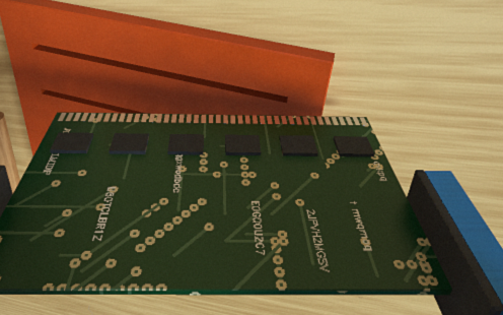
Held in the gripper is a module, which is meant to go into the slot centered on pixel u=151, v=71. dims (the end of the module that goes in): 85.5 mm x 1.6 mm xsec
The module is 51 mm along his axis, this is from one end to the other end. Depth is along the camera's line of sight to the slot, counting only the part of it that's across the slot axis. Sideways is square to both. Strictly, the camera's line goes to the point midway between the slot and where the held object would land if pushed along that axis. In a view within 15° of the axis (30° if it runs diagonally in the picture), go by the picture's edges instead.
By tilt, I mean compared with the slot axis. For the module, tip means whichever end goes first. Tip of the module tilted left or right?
Left

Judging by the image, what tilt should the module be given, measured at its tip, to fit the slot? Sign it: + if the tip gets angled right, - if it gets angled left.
14°

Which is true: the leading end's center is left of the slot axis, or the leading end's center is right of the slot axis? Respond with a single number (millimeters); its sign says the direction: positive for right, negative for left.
22.5

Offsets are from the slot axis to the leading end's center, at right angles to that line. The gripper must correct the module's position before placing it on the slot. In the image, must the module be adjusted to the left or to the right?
To the left

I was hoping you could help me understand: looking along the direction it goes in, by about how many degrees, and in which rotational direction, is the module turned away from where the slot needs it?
2° counterclockwise

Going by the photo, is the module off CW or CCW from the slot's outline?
It's off 2° CCW.

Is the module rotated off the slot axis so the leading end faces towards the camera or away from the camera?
Away

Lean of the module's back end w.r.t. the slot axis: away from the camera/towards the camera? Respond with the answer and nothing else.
Towards
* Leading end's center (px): (213, 116)
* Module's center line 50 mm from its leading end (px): (211, 289)
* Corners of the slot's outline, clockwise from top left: (35, 43), (283, 95), (282, 102), (36, 49)
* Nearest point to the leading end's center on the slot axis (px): (132, 95)
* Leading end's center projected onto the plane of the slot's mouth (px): (226, 89)
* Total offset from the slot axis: 24.6 mm
